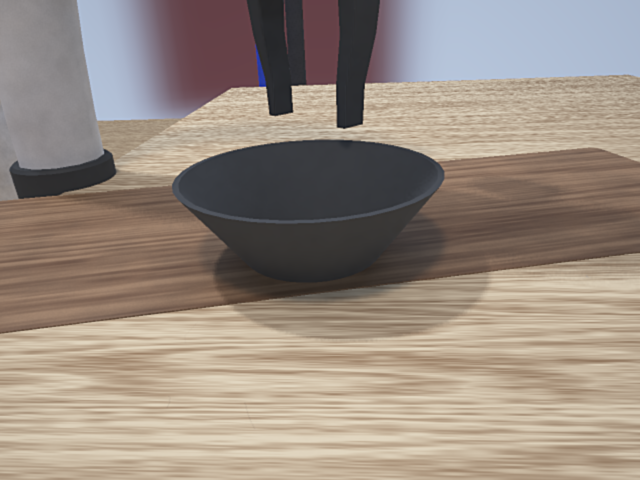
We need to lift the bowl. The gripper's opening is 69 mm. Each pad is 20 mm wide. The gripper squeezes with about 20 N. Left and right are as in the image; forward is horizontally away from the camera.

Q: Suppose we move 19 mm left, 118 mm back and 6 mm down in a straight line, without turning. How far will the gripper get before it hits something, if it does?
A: All the way
